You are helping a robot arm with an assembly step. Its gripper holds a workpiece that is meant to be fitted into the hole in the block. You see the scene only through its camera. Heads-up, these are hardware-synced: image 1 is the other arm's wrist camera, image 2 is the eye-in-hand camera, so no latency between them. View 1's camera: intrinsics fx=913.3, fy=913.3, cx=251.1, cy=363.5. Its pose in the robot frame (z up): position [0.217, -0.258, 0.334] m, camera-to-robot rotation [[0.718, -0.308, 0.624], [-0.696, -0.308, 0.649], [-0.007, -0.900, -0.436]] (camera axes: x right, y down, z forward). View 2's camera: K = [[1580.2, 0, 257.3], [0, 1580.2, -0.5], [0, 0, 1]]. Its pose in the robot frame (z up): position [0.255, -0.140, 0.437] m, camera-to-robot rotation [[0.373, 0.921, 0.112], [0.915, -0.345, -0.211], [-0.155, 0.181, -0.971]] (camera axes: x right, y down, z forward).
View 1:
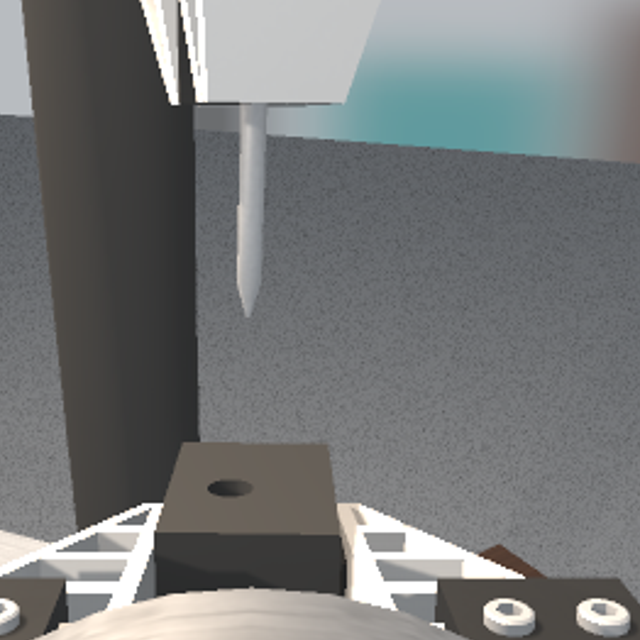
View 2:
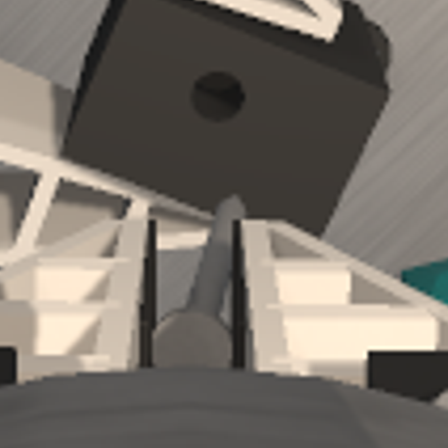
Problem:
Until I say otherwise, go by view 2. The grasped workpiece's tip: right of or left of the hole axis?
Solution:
right
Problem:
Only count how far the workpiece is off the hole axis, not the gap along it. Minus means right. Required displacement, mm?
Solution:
1.6 mm
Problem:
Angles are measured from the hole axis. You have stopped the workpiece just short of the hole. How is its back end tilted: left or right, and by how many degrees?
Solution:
Left, 7.1°
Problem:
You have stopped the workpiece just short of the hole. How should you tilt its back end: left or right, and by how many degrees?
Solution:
Right, 7.1°
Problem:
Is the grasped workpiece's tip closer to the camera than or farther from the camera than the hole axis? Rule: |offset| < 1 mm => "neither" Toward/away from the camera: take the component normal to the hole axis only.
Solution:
farther
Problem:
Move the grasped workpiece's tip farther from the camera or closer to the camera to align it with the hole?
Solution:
closer
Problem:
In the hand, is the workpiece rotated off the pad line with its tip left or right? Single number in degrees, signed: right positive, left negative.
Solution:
+7.1
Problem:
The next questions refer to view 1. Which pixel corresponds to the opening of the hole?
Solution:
(230, 488)
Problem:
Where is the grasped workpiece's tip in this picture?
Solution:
(248, 317)
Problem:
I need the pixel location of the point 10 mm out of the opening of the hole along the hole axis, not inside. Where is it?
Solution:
(229, 413)
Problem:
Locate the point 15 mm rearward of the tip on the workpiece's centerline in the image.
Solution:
(251, 197)
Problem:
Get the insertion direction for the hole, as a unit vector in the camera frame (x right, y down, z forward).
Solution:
[0.00, 0.97, 0.25]
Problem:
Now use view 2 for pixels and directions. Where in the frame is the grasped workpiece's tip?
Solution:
(235, 197)
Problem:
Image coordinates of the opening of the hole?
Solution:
(217, 96)
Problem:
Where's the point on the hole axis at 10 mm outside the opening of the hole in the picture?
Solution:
(218, 127)
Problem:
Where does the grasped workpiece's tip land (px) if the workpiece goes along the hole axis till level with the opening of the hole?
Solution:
(232, 122)
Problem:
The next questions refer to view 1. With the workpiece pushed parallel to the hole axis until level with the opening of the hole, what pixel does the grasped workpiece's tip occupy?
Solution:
(248, 480)
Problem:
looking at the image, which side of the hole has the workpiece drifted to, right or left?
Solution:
right
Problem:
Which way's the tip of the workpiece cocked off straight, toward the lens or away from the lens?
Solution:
Away
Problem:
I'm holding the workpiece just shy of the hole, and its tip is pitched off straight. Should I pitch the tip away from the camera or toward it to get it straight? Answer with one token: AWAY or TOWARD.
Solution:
TOWARD
